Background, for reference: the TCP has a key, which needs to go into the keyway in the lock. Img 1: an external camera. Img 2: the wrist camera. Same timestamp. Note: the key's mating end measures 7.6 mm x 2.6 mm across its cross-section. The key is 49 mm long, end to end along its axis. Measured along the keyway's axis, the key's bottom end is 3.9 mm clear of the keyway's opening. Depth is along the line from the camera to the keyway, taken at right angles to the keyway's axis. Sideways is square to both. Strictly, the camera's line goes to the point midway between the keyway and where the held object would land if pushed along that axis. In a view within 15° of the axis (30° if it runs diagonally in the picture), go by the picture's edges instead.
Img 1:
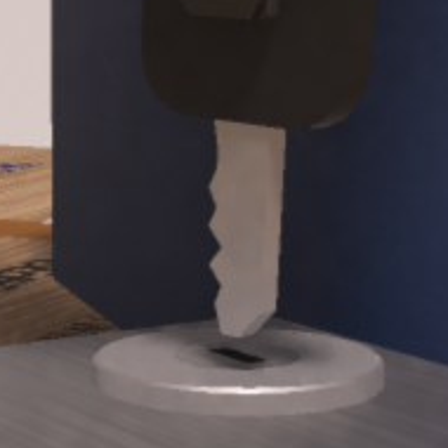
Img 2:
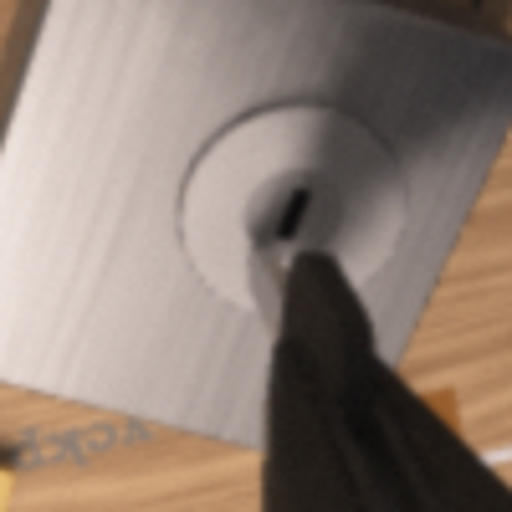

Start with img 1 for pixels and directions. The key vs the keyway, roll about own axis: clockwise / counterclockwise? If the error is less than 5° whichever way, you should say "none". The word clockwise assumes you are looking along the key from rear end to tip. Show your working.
Across its tip, its midline runs from (229, 331) to (246, 335)
Matched to the keyway, that would run from (231, 331) to (244, 336)
So it's rolled about 15° counterclockwise
So: Counterclockwise
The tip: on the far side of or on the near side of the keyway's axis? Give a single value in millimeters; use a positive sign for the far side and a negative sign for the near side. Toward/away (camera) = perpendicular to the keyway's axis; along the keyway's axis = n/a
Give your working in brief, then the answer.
Img 1: tip at (237, 333), keyway at (237, 355)
Img 2: tip at (257, 254), keyway at (293, 214)
Let g be the gap along the axis, d the offset away from img 1's camera, and s the offset to the right in img 1
s ≈ 0.0 mm
In img 1 it looks 2.3 mm out along the axis: 0.98 g + 0.22 d = 2.3
In img 2 it looks -6.9 mm across the axis (right is positive): 1.0 d + 0.06 s = -6.9
Solving: g = 3.9 mm, d = -6.9 mm
So: -6.9
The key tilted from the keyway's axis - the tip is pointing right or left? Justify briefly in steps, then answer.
Tip at (237, 333)
30 mm back along its center line: (252, 43)
If it were straight, that would be at (242, 42)
The difference has a component of 9.6 px right
At about 10.01 px/mm, that's 9.6 / 10.01 = 1.0 mm
Its rear end leans asin(1.0 / 30) = 2° that way, so its tip points left
So: Left
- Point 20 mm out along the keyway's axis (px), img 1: (240, 171)
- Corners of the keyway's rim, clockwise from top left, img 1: (206, 350), (227, 347), (269, 361), (247, 364)
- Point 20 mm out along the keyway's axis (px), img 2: (330, 272)
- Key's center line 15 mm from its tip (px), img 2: (280, 304)
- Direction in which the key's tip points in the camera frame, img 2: [0.01, -0.42, 0.91]
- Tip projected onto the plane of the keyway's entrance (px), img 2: (251, 243)
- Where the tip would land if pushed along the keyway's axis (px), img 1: (237, 369)
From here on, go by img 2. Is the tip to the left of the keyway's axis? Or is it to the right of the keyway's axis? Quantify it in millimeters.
6.9 mm left
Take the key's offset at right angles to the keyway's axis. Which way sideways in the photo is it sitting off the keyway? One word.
left
